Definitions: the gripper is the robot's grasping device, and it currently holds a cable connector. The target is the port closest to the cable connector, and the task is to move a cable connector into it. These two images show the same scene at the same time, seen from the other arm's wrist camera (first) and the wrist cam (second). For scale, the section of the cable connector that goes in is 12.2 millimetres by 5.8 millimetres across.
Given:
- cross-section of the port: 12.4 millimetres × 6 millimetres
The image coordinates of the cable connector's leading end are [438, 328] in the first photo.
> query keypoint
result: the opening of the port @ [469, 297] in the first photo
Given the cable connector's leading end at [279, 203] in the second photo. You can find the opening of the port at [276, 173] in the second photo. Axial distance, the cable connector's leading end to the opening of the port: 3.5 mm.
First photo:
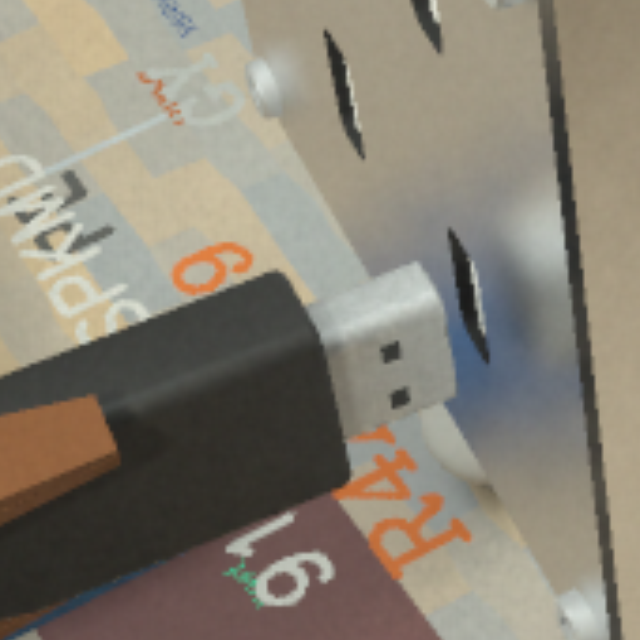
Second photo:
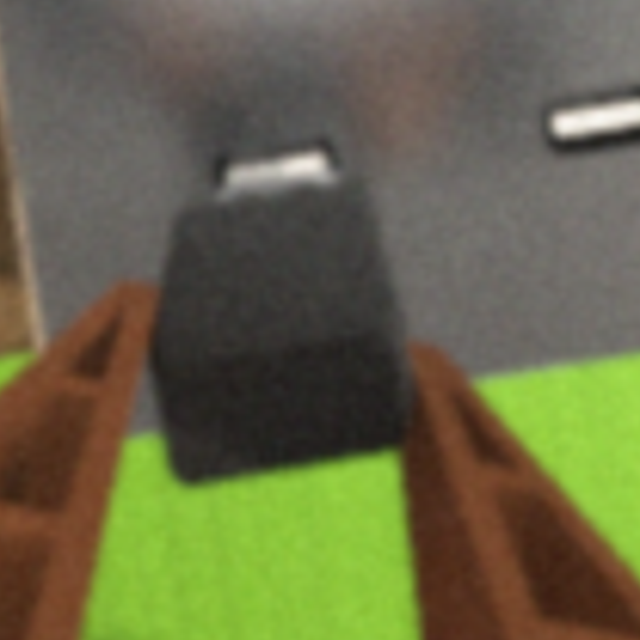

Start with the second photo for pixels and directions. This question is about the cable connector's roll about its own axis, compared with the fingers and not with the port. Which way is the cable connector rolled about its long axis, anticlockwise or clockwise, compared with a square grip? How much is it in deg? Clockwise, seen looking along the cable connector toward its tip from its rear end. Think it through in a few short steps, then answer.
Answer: Across its tip, its midline runs from [217, 214] to [340, 193]
Square in the fingers, that would run from [218, 190] to [339, 216]
So it's rolled about 22° anticlockwise
Answer: 22° anticlockwise
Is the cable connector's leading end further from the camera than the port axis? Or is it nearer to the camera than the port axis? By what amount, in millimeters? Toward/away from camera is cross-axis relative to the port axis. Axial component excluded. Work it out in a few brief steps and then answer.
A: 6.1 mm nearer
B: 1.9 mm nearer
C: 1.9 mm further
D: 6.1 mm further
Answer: The second photo: tip at [279, 203], port at [276, 173]
The first photo: tip at [438, 328], port at [469, 297]
Let g be the gap along the axis, d the offset away from the second photo's camera, and s the offset to the right in the second photo
s ≈ 0.3 mm
In the second photo it looks 2.8 mm out along the axis: 0.28 g + 0.96 d = 2.8
In the first photo it looks 3.2 mm out along the axis: 0.98 g - 0.11 d - 0.17 s = 3.2
Solving: g = 3.5 mm, d = 1.9 mm
Answer: C
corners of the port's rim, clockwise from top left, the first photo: [445, 218], [475, 267], [491, 374], [462, 325]
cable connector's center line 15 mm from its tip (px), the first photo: [263, 398]
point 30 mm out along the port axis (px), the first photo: [117, 435]
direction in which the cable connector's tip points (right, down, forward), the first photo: [0.91, -0.37, 0.21]
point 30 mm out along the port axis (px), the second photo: [276, 285]
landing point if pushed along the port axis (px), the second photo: [279, 192]
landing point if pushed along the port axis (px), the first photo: [478, 313]
